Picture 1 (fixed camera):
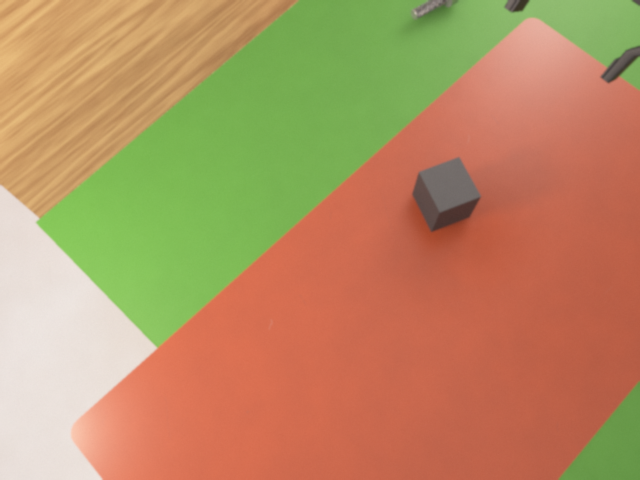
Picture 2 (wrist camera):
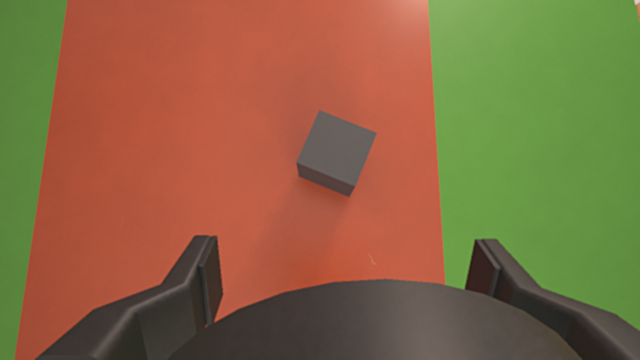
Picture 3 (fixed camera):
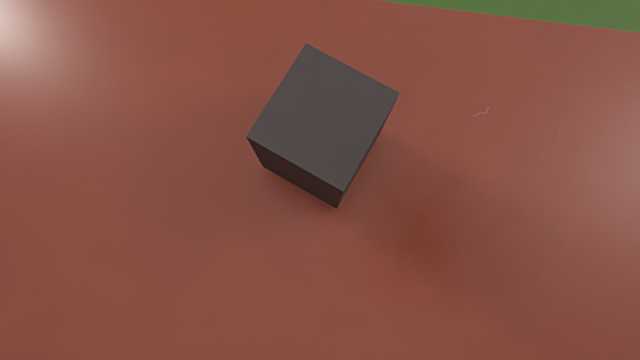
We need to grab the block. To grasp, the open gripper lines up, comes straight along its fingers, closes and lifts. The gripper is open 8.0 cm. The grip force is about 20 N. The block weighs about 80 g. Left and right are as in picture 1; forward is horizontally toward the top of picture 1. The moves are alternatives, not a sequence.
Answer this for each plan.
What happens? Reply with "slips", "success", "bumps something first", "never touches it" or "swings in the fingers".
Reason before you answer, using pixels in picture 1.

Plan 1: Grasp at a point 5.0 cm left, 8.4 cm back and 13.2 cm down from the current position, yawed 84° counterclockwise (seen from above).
Open fingertips: (429, 243) and (496, 193)
Their height above the table: 4.7 cm
Way in: clear.
The fingers overlap it by 1.0 cm from their tips.
They meet a corner or a slope.
That's too steep for friction to hold.
Answer: slips

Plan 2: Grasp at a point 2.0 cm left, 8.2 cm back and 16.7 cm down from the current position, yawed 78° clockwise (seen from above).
Open fingertips: (466, 263) and (507, 199)
Their height above the table: 1.2 cm
Way in: clear.
Between the pads: nothing. They close 1.5 cm to the side of it.
Answer: never touches it

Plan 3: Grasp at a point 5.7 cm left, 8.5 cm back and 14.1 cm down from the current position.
Open fingertips: (421, 194) and (487, 252)
Their height above the table: 3.8 cm
Way in: a finger hits the block at (433, 171).
Answer: bumps something first

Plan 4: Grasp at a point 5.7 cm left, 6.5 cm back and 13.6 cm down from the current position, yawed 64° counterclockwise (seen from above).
Open fingertips: (412, 212) and (494, 188)
Their height above the table: 4.2 cm
Way in: clear.
The fingers overlap it by 1.5 cm from their tips.
Width at the pads: 4.2 cm
Once gripped, the pads press on it head-on.
Weight: about 80 g
Center of mass: (444, 195)
The pads can hold that.
Answer: success

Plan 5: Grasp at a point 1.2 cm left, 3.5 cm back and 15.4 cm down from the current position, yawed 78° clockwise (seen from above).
Open fingertips: (473, 211) and (514, 150)
Their height above the table: 2.5 cm
Way in: a finger hits the block at (472, 203).
Answer: bumps something first
